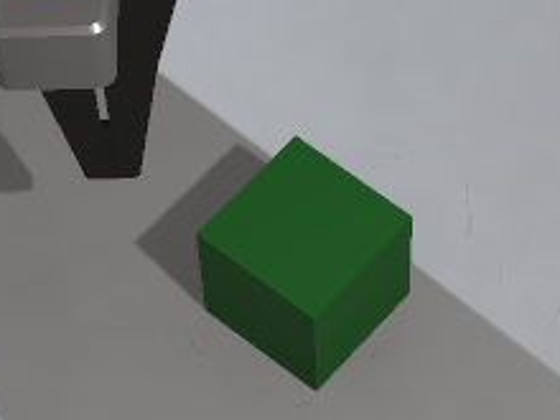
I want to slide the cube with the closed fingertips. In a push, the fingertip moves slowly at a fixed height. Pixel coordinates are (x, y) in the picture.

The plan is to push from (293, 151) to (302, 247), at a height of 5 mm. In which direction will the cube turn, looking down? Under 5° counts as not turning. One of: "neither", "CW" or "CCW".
neither
